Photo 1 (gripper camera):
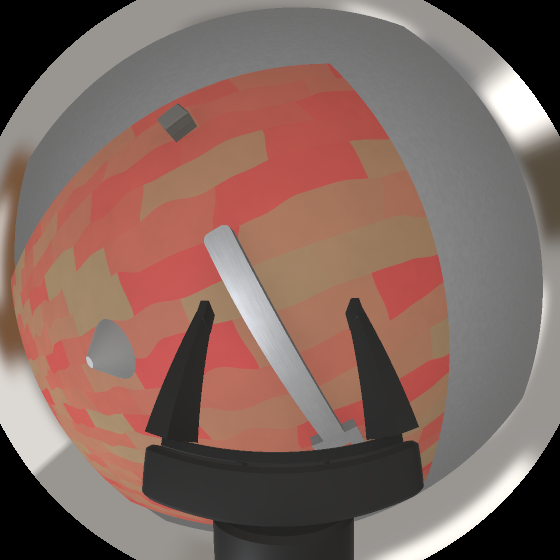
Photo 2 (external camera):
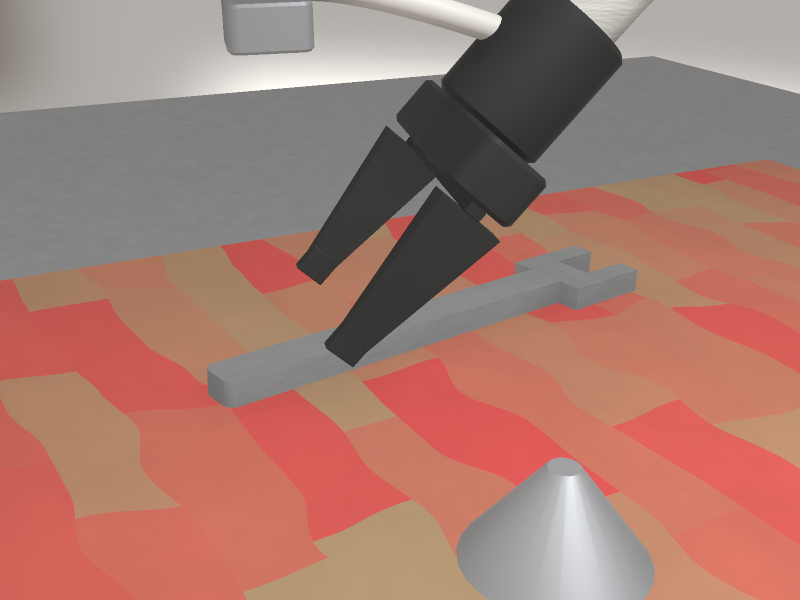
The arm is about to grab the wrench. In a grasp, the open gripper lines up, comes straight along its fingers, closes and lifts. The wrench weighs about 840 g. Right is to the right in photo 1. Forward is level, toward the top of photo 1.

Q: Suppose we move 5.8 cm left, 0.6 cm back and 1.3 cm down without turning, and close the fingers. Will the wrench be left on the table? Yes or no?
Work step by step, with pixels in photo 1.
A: Open fingertips: (159, 309) and (270, 311)
Their height above the table: 0.9 cm
Way in: a finger hits the wrench at (271, 332).
Answer: Yes

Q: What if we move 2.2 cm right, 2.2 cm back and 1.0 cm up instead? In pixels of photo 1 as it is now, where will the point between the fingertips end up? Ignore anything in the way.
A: (312, 341)

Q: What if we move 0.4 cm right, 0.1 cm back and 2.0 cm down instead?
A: (284, 304)

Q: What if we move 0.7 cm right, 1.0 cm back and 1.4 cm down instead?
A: (288, 317)

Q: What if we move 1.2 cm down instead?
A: (279, 305)

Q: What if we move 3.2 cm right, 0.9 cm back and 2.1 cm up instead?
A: (331, 327)
